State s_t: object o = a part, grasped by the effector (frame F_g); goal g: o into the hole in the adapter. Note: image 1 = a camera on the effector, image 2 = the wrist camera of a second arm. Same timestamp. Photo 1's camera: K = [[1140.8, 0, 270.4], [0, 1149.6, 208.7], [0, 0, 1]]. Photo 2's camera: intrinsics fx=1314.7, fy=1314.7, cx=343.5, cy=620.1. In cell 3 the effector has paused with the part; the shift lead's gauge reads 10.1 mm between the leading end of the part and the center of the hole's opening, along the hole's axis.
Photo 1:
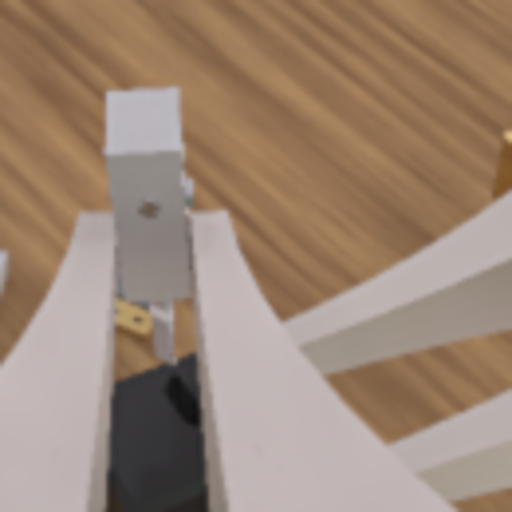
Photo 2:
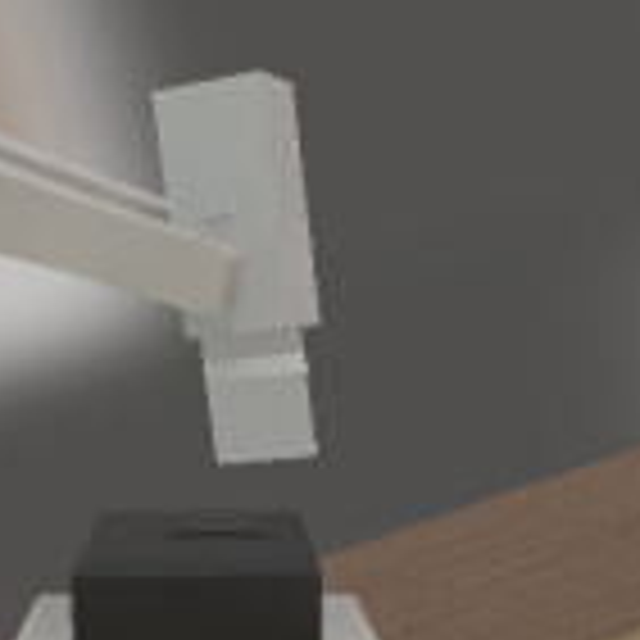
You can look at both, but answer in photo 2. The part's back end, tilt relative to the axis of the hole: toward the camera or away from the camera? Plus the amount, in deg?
away, 5°
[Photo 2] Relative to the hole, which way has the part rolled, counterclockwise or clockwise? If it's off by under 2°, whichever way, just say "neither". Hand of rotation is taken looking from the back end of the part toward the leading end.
clockwise
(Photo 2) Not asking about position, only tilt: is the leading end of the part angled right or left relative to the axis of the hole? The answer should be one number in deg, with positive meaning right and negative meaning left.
+8
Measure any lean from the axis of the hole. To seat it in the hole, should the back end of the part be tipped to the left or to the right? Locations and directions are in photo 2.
right
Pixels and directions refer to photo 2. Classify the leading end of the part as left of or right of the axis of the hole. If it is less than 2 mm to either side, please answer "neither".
right
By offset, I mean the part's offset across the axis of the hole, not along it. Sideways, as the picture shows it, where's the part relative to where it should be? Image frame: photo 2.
Too far right
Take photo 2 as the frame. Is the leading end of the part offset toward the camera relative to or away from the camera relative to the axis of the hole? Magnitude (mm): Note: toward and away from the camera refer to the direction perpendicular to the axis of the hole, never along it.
away, 0.4 mm
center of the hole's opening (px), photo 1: (185, 403)
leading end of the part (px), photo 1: (164, 335)
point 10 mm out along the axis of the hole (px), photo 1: (183, 357)
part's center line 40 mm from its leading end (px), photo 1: (146, 151)
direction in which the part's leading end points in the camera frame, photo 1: [0.00, 0.73, 0.68]
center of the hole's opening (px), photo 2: (219, 534)
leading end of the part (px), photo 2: (270, 458)
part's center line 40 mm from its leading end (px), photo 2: (229, 137)
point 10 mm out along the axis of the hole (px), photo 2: (219, 459)
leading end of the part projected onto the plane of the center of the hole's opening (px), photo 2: (269, 534)
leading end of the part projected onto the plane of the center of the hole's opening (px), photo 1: (166, 380)
